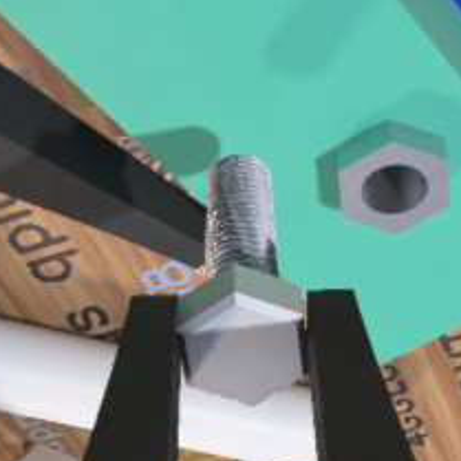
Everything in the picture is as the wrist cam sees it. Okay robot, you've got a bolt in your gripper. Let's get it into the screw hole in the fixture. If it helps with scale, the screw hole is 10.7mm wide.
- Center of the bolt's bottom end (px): [239, 180]
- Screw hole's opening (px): [394, 189]
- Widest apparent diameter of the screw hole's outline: 68 px
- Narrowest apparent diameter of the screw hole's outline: 49 px
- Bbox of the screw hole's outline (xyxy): [361, 164, 428, 214]
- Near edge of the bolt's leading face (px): [235, 153]
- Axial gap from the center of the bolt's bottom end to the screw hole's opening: 6.5 mm
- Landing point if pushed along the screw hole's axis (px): [238, 152]
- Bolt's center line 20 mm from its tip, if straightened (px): [241, 277]

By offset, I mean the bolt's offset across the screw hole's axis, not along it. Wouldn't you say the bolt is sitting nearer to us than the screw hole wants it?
Yes

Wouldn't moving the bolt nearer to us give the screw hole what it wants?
No

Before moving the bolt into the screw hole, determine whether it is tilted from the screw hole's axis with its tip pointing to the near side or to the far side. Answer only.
Far side

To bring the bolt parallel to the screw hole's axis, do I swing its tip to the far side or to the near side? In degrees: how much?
11° to the near side
